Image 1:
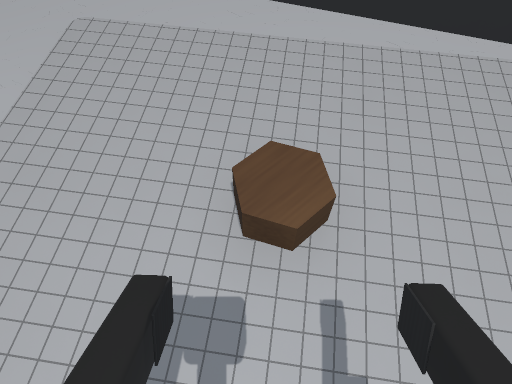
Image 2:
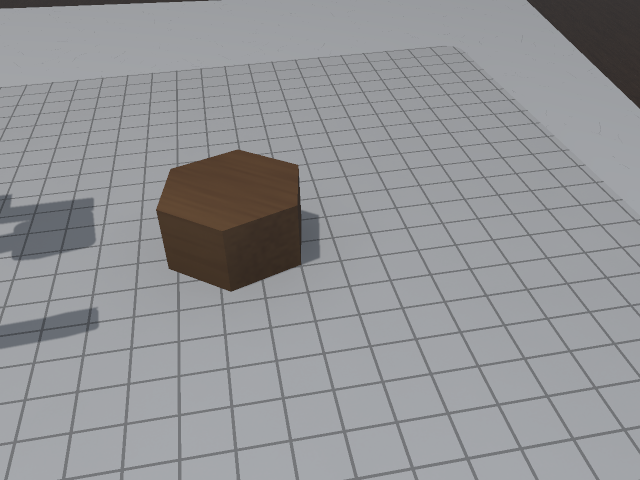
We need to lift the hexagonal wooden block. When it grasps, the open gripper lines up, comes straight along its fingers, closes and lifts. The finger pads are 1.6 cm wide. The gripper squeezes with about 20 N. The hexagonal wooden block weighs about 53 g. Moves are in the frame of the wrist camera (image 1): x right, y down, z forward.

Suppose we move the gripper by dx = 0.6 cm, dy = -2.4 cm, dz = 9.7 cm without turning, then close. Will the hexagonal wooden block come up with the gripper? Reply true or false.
false

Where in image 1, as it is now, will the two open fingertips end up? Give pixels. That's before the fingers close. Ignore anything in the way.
(220, 208) and (344, 211)

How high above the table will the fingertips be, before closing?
3.5 cm

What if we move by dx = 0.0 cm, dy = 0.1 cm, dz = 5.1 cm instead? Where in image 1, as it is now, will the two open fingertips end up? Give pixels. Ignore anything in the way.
(198, 269) and (356, 274)

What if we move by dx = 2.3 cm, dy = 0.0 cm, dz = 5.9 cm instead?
(249, 262) and (401, 267)
